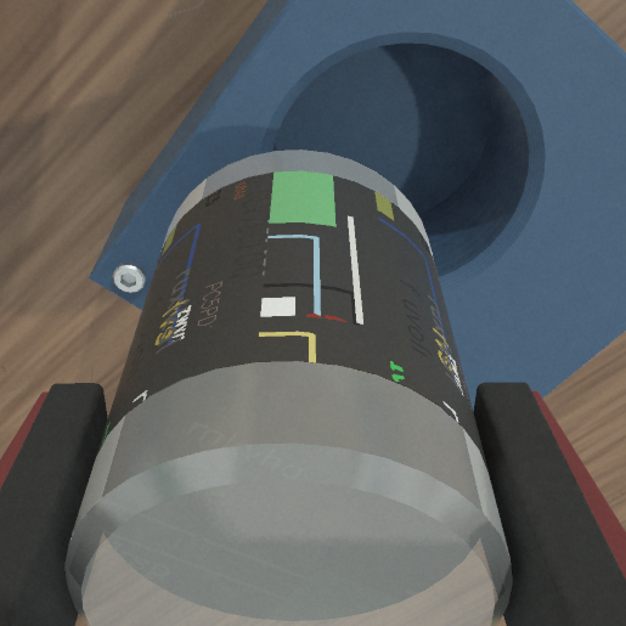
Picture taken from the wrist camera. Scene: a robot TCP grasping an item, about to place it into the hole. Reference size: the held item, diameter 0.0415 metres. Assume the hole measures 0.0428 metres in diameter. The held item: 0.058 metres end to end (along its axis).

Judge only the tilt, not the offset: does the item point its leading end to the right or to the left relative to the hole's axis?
Right
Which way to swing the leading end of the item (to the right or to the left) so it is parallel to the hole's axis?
Left
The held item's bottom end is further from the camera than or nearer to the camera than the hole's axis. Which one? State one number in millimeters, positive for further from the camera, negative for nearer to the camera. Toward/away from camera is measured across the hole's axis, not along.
+7
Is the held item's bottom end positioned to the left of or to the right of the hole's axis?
Left
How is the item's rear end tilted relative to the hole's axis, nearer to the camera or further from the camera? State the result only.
Further
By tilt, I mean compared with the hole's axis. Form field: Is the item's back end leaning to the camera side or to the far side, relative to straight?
The back end leans 4° to the far side.
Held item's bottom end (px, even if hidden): (296, 266)
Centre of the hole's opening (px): (400, 180)
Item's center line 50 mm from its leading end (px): (289, 538)
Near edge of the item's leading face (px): (274, 158)
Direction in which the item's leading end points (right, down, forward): [0.02, -0.58, 0.82]
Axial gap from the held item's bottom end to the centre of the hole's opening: 11 mm
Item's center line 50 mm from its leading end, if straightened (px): (298, 514)
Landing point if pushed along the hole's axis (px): (296, 234)
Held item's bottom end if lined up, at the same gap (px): (409, 209)
